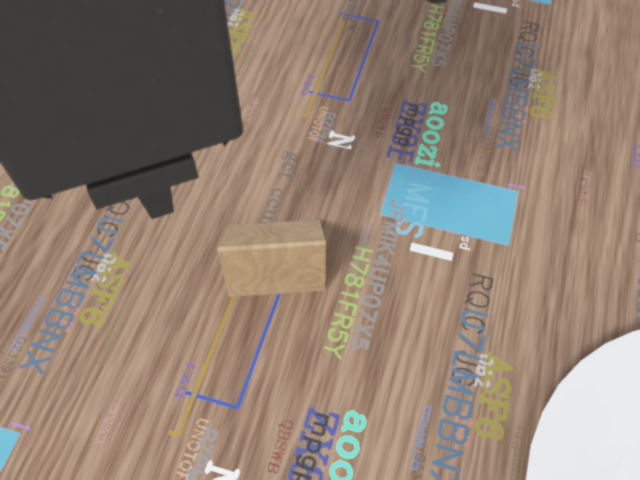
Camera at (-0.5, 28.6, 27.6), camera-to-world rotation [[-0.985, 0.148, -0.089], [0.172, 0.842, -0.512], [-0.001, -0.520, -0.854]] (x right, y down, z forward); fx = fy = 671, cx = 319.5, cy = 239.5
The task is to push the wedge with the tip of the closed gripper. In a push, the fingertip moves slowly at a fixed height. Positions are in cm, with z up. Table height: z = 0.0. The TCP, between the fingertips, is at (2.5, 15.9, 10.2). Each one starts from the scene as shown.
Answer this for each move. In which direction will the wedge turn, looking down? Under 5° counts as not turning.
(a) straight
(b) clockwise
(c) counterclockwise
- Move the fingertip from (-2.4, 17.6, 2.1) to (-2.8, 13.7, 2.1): c
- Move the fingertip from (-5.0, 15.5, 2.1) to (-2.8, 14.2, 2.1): a
